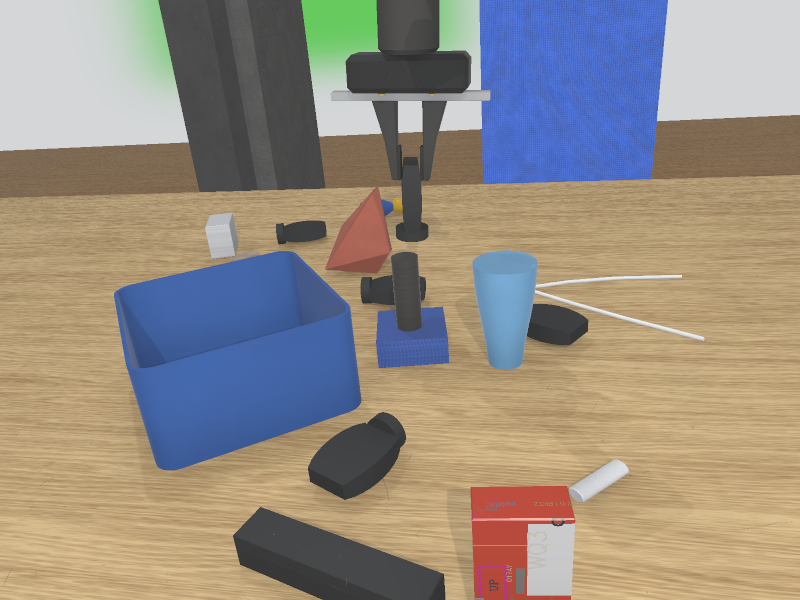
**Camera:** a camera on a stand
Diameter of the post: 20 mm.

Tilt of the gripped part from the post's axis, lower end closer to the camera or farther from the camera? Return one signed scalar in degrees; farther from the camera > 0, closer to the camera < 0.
+0.3

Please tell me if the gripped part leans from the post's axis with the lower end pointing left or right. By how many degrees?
left, 2.9°

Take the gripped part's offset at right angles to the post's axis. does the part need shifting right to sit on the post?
no

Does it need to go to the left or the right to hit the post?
left

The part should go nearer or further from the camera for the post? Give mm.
Nearer, 17 mm.

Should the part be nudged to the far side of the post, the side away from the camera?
No

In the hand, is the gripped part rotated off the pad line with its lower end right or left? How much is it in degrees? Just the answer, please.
0.0°

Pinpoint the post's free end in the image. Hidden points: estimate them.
(404, 256)

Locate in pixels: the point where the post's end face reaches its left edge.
(390, 257)

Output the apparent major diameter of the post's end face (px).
27 px

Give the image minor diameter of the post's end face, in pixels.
10 px

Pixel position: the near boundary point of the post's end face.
(404, 261)

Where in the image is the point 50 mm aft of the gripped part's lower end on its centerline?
(411, 171)

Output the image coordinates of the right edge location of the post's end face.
(417, 255)

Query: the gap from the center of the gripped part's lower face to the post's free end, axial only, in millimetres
9 mm

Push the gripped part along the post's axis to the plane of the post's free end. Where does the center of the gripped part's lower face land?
(413, 247)
